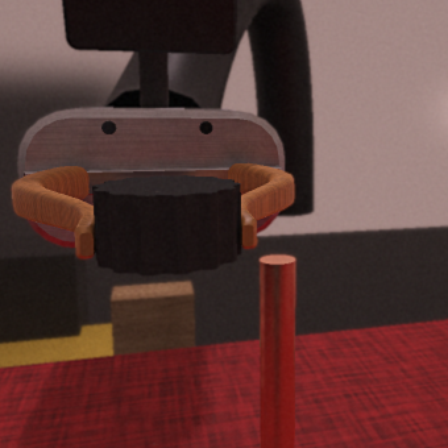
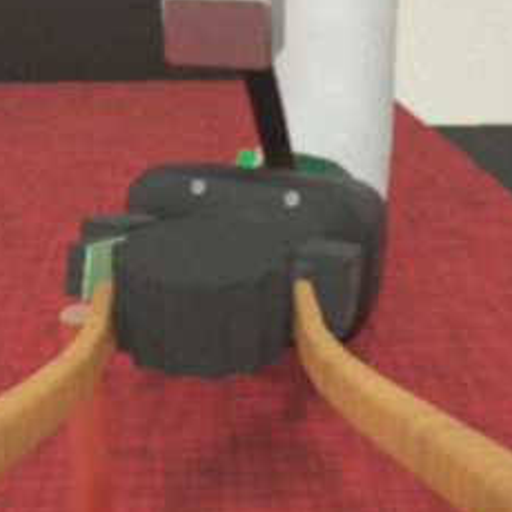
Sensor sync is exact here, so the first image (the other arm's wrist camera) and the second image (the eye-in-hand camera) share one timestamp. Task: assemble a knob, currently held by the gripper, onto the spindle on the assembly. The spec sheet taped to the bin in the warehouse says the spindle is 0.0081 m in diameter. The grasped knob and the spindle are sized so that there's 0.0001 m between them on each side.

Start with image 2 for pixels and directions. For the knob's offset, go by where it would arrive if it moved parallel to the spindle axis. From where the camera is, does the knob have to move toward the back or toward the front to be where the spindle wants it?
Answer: back
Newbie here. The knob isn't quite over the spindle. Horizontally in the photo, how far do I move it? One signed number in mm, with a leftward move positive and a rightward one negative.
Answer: +21.9 mm
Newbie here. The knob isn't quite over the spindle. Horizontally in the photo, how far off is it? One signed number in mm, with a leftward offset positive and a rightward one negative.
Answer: -21.9 mm
